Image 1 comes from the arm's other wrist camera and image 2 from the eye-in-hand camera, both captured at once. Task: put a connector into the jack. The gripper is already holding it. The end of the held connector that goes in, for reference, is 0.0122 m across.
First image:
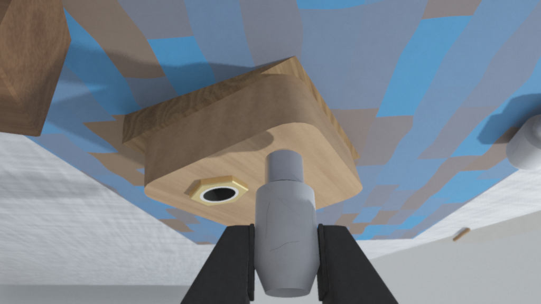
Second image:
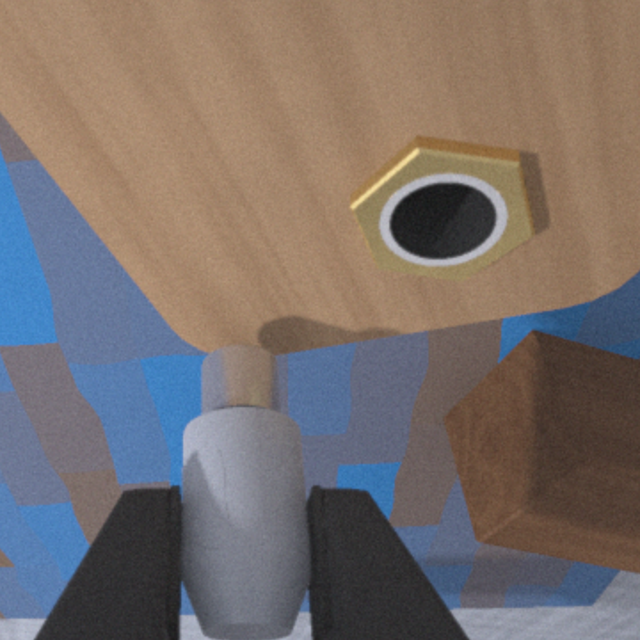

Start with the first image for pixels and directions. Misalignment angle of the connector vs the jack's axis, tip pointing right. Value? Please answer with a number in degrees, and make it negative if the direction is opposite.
10
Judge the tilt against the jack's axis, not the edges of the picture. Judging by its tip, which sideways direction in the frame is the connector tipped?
Right
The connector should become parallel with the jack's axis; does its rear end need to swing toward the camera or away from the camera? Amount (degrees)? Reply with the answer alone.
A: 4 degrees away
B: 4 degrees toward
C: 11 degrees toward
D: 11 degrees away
A
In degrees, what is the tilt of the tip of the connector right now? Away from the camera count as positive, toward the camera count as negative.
+4°
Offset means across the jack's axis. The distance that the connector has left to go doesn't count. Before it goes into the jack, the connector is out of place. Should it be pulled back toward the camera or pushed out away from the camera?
Pushed out
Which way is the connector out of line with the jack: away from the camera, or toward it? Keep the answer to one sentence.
It is out of line toward the camera.
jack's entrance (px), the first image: (219, 194)
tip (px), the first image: (283, 155)
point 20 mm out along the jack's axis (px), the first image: (224, 244)
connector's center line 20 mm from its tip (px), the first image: (285, 213)
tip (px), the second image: (240, 356)
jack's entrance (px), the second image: (441, 222)
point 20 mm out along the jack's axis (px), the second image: (447, 346)
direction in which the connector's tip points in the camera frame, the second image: [0.00, -0.83, 0.56]
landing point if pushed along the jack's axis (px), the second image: (243, 340)
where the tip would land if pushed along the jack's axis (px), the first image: (281, 147)
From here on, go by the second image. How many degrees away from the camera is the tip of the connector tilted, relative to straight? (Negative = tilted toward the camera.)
-5°
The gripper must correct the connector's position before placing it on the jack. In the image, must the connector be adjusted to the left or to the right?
To the right
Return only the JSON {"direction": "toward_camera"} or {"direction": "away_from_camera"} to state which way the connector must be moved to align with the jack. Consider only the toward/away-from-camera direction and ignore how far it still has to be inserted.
{"direction": "toward_camera"}
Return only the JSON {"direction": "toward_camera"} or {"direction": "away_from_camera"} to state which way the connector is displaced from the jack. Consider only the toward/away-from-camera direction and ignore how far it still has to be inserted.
{"direction": "away_from_camera"}
